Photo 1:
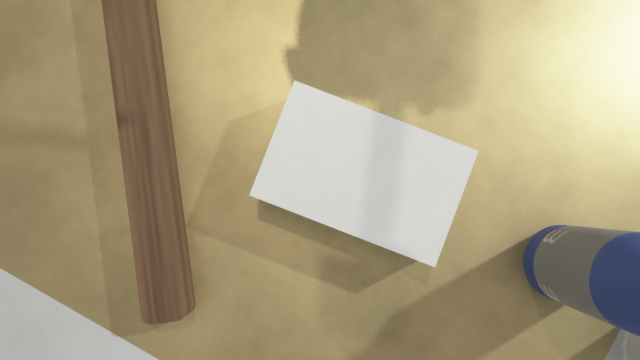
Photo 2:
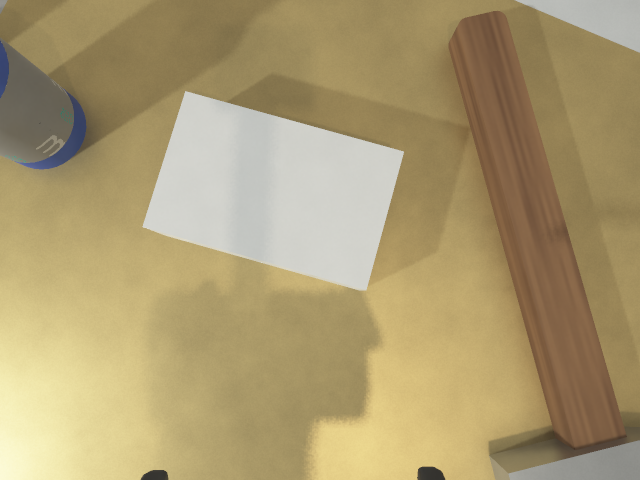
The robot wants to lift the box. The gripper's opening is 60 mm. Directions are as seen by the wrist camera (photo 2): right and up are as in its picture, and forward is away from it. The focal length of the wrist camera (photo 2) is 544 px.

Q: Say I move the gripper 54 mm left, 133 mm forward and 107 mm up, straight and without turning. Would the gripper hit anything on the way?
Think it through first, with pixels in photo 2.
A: Path of the gripper's tip: (293, 475) to (196, 136)
Height above the table: 153 mm to 31 mm
After 167 mm, a finger hits the box at (266, 152).
Answer: Yes.
